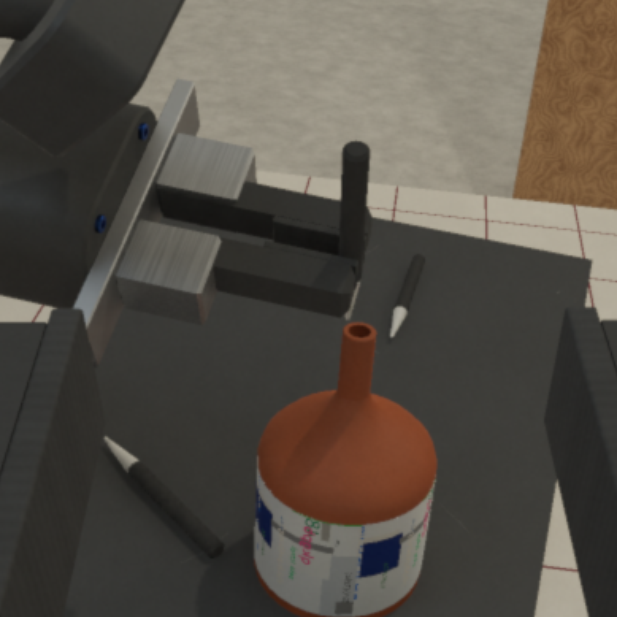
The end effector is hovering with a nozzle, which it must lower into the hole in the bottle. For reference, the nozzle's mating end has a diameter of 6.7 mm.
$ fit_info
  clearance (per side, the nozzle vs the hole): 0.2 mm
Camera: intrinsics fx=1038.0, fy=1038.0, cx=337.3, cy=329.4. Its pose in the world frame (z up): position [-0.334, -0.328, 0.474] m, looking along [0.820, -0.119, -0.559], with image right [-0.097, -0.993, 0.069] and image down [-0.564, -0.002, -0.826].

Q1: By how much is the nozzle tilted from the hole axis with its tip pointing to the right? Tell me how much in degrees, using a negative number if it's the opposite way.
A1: +1
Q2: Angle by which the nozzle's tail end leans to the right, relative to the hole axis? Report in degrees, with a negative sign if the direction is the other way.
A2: -1
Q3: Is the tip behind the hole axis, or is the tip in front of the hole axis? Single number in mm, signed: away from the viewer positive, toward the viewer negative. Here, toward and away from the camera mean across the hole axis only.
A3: +0.8
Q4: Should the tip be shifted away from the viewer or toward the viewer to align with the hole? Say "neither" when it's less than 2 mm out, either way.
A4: neither
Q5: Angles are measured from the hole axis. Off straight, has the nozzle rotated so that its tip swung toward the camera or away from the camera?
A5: Away from the camera
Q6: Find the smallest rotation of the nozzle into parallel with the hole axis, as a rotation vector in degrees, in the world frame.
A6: [5, 24, 0]
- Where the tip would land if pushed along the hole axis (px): (346, 328)
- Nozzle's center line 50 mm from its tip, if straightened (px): (360, 170)
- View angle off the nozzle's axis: 32°
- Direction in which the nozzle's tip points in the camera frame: [-0.02, 0.52, 0.85]
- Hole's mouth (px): (359, 331)
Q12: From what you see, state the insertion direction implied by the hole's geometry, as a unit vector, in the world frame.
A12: [0.00, 0.00, -1.00]
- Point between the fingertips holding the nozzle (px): (361, 262)
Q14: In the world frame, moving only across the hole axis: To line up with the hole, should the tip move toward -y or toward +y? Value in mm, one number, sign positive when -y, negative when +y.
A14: +3.9
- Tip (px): (347, 318)
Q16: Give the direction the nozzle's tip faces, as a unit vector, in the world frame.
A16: [0.40, -0.08, -0.91]
